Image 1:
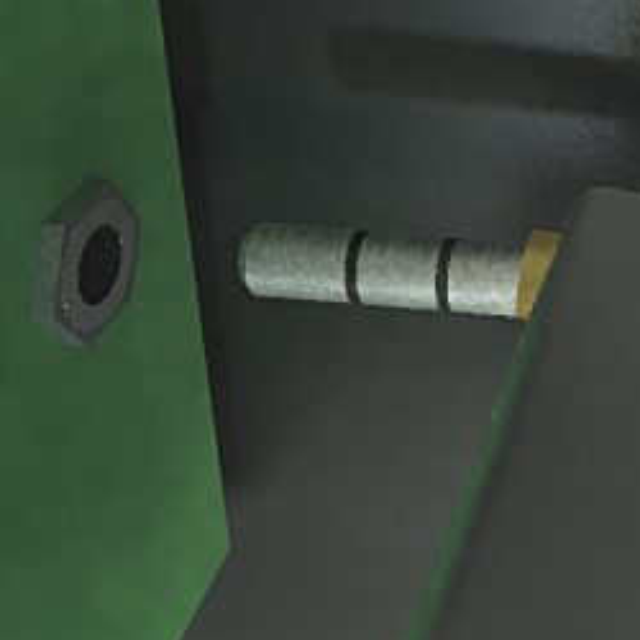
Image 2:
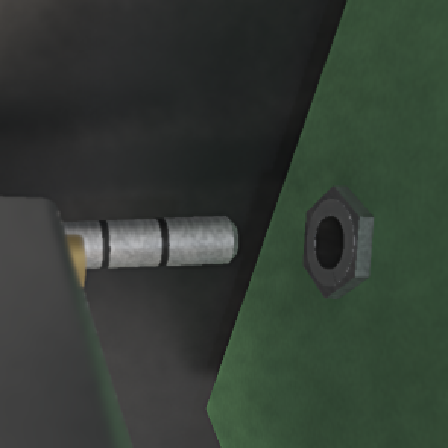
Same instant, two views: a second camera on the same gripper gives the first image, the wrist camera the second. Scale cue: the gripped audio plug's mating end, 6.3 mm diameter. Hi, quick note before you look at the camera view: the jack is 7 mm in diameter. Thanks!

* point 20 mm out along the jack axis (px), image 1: [345, 305]

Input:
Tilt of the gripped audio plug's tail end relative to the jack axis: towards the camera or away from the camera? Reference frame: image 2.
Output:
away
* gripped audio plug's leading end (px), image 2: [232, 239]
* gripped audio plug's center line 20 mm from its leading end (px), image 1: [486, 277]
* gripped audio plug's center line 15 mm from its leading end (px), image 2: [117, 243]
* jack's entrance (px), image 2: [329, 242]
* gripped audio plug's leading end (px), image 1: [249, 257]
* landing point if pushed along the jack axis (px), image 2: [317, 242]

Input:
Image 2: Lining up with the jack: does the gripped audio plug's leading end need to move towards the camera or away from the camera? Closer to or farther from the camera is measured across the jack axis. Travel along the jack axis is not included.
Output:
towards

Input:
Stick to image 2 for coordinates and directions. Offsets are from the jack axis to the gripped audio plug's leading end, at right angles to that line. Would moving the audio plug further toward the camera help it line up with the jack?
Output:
Yes
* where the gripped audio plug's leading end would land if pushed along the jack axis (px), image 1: [111, 234]
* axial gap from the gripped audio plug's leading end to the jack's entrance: 11 mm
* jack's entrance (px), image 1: [99, 264]
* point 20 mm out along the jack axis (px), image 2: [174, 237]

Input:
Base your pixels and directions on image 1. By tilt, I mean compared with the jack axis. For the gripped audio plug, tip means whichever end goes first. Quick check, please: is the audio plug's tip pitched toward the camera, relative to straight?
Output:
No

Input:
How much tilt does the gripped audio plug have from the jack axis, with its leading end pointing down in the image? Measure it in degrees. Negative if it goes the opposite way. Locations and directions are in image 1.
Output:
5
